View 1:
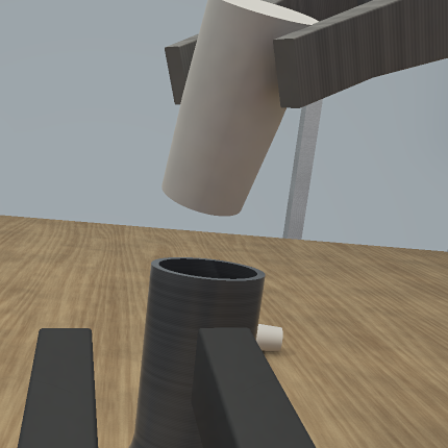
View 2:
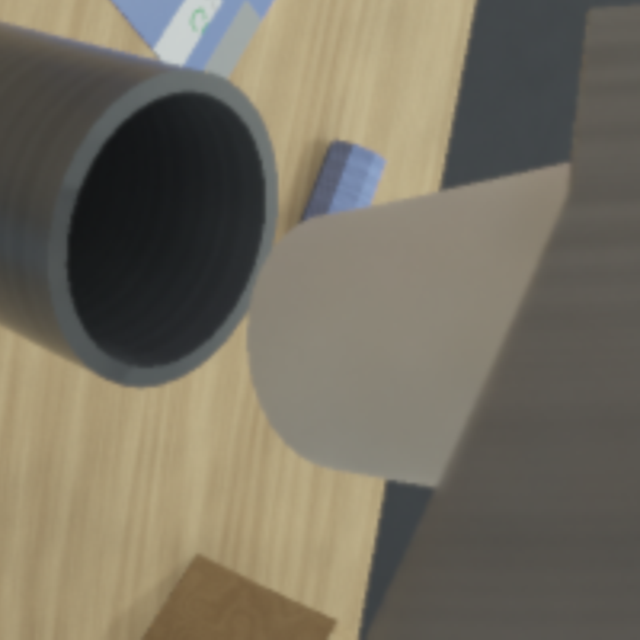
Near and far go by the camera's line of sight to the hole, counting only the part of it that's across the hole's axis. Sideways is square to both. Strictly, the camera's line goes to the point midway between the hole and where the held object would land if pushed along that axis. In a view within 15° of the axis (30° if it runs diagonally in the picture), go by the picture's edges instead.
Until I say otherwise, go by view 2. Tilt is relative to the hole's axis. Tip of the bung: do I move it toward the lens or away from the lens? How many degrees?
Toward the lens, 14°
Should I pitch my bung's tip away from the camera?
No.
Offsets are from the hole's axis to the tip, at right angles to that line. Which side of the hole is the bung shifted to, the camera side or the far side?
The far side, 3 mm.
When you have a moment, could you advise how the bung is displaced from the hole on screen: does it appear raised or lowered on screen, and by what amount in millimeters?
Lowered, 3 mm
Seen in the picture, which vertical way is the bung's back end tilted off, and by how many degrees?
Up, 14°
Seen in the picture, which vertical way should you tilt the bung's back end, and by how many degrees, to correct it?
Down, 14°
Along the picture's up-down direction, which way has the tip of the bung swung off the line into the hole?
Downward
